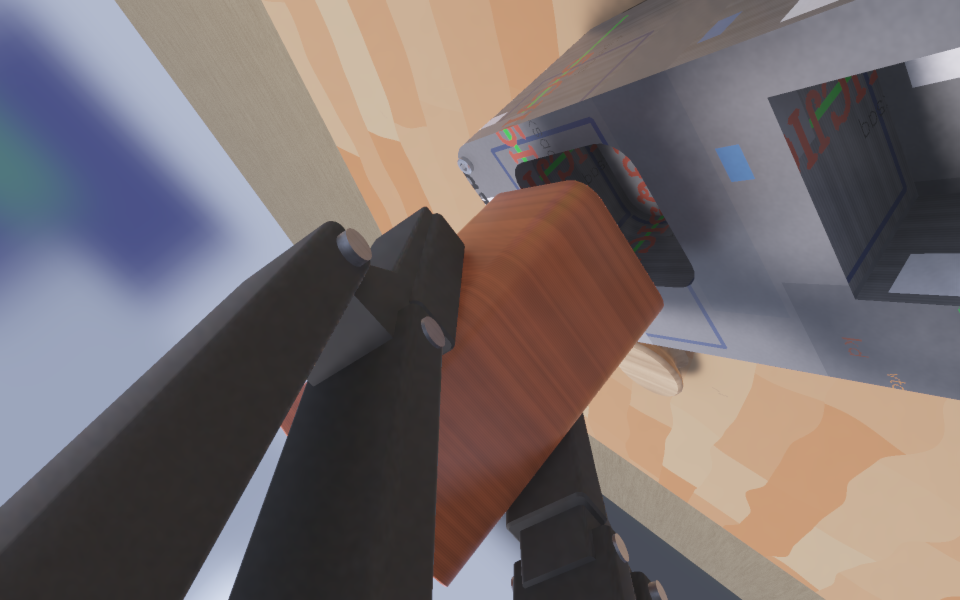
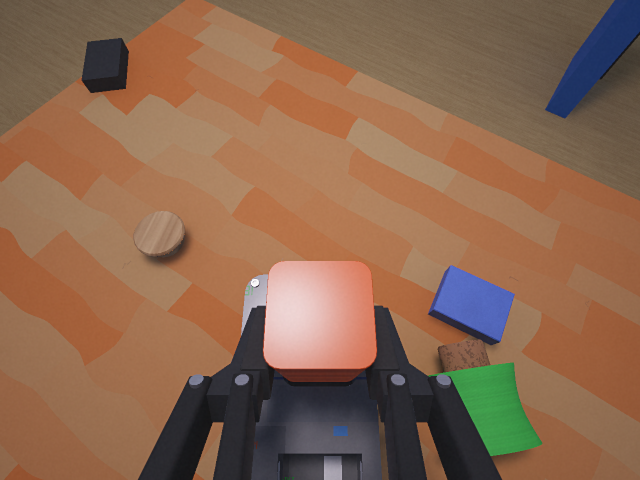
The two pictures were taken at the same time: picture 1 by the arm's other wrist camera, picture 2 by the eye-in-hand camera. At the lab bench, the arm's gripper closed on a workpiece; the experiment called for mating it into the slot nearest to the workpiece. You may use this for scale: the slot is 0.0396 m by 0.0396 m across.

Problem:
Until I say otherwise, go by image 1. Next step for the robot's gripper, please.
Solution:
It's lined up and straight, so guide it straight in.
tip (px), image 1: [574, 250]
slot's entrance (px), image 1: [598, 223]
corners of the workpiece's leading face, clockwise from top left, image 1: [488, 194], [588, 176], [673, 313], [564, 301]
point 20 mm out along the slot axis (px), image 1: [546, 281]
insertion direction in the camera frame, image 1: [0.65, -0.69, 0.33]
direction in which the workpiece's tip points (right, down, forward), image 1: [0.65, -0.69, 0.33]
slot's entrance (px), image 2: [319, 346]
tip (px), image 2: [319, 343]
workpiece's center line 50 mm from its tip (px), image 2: [319, 323]
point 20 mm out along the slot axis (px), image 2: [319, 340]
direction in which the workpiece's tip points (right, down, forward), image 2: [0.00, 0.42, 0.91]
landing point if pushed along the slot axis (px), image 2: [319, 346]
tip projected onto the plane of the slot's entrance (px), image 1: [598, 223]
